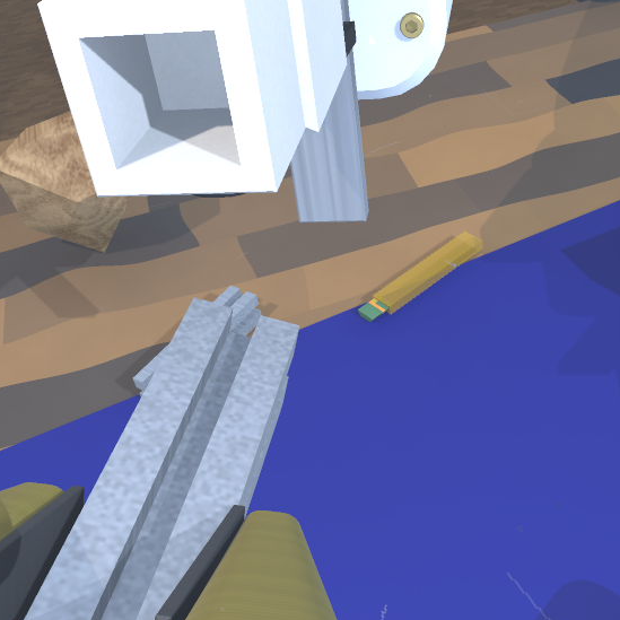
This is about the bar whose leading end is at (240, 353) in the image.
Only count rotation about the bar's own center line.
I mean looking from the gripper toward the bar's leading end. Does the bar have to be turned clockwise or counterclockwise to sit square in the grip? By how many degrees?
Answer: counterclockwise, 10°

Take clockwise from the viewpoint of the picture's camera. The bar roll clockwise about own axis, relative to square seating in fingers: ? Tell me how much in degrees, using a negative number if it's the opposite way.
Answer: 10

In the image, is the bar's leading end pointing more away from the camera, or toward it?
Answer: away

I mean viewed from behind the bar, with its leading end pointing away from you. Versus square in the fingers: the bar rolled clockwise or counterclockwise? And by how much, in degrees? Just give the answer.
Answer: clockwise, 10°

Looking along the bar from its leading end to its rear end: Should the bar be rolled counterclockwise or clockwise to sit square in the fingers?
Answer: clockwise
